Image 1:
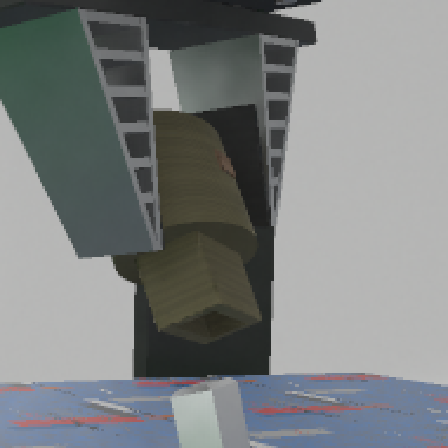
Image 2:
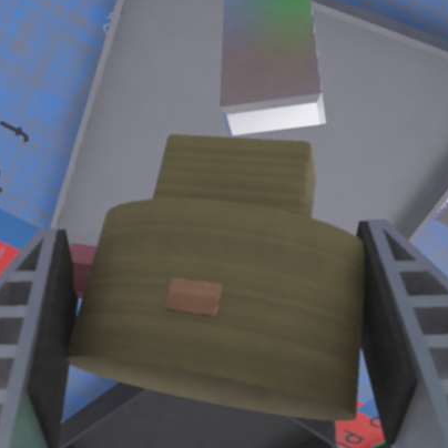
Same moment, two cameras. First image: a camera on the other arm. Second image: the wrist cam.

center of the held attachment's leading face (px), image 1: (212, 325)
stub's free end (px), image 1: (204, 383)
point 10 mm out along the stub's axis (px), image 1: (194, 333)
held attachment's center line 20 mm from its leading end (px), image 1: (181, 236)
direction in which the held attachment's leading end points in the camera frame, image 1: [0.30, 0.94, -0.18]
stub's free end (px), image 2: (273, 119)
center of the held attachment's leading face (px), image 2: (242, 156)
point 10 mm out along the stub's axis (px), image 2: (274, 158)
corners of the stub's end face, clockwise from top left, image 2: (226, 114), (316, 102), (319, 124), (232, 135)
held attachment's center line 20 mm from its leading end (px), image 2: (224, 261)
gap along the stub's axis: 10.9 mm
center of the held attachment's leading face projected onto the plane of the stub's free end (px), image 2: (243, 114)
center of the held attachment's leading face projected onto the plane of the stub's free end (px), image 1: (223, 378)
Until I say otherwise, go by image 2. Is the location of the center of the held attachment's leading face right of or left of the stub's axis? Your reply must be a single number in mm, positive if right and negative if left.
-5.8
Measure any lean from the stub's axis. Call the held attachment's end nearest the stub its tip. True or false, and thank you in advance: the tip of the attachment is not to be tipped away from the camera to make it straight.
False
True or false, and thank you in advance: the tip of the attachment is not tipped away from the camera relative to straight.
True
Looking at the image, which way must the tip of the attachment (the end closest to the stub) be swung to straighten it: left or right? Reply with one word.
left
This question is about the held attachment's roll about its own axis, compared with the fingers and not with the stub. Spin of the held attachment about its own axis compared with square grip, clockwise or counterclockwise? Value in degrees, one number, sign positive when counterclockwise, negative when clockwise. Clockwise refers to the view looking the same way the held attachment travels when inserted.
12
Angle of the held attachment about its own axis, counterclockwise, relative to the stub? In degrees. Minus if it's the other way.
-2
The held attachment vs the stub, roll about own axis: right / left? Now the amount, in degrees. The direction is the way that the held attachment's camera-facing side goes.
2° right
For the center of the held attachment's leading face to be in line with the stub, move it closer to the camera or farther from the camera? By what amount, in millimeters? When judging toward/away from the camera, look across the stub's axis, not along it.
1.6 mm farther
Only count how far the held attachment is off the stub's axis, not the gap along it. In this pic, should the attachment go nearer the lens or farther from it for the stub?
Farther
